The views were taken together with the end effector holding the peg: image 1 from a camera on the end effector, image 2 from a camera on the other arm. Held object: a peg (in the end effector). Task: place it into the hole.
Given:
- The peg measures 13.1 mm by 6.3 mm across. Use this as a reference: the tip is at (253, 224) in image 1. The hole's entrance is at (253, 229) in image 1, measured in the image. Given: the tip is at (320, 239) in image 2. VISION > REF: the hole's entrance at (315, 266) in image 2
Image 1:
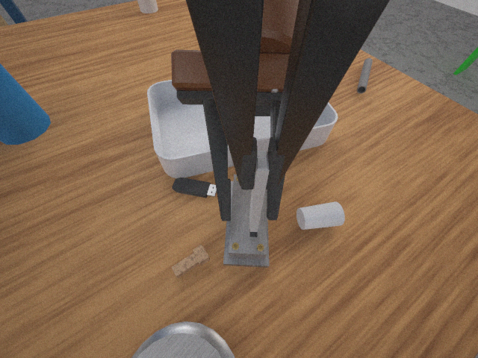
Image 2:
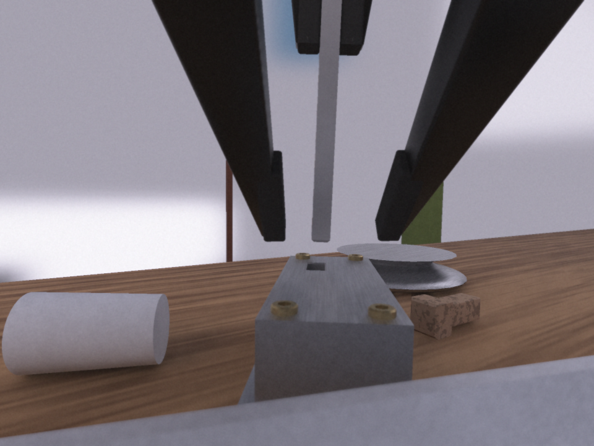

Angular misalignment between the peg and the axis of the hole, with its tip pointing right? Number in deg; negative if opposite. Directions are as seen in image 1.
1.9

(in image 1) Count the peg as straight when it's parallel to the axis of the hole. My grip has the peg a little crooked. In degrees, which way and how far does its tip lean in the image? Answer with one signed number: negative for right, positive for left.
-1.9°

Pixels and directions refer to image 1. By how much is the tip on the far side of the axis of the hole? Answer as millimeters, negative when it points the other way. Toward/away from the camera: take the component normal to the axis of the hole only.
0.3

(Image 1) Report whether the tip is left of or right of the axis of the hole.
Left

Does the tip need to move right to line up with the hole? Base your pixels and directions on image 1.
Yes

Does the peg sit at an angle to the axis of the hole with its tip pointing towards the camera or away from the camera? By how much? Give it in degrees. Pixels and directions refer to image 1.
Towards, 0.9 degrees
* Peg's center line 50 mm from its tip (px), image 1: (257, 196)
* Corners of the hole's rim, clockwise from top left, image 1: (250, 221), (257, 222), (257, 236), (250, 236)
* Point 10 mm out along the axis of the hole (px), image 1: (254, 225)
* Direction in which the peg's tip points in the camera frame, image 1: [0.00, 0.55, 0.83]
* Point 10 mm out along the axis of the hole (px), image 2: (316, 238)
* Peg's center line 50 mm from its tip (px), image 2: (326, 95)
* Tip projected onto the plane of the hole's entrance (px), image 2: (319, 266)
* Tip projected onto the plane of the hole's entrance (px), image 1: (252, 228)
